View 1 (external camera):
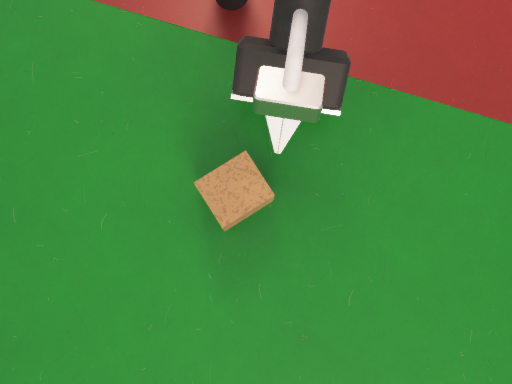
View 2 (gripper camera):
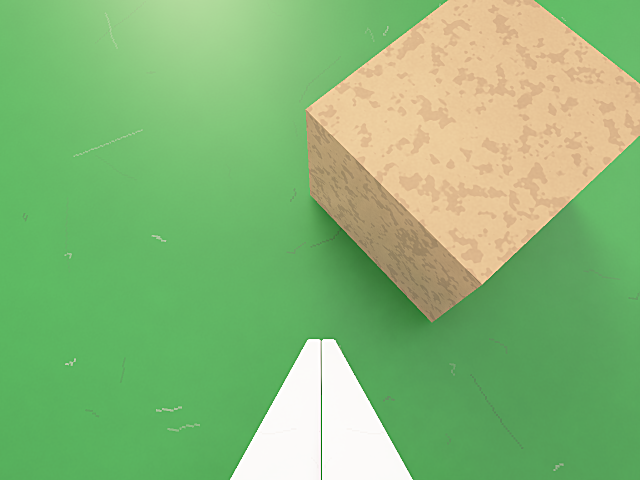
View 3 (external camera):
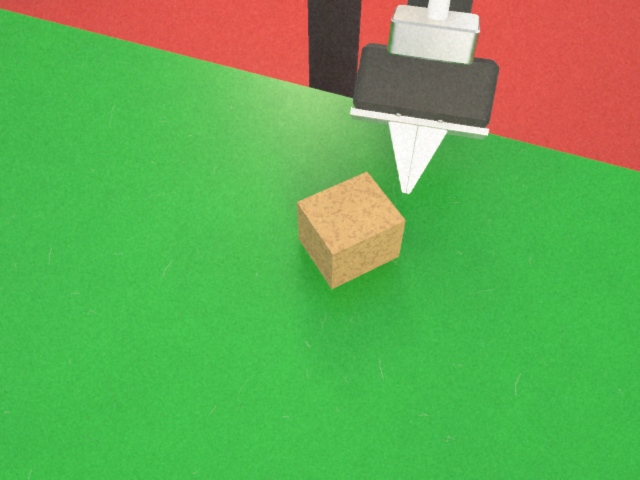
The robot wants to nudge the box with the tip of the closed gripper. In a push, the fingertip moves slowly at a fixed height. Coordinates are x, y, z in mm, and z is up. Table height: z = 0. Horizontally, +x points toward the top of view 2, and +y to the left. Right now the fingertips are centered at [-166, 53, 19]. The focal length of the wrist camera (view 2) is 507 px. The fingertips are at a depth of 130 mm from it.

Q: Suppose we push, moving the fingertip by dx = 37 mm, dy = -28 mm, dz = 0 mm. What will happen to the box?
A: It slides along with almost no turn.

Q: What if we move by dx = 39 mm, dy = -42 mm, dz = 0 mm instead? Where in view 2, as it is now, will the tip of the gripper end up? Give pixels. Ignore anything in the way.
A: [469, 207]

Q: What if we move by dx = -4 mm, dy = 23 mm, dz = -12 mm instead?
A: [238, 369]

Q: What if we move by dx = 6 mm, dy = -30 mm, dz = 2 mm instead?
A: [439, 324]
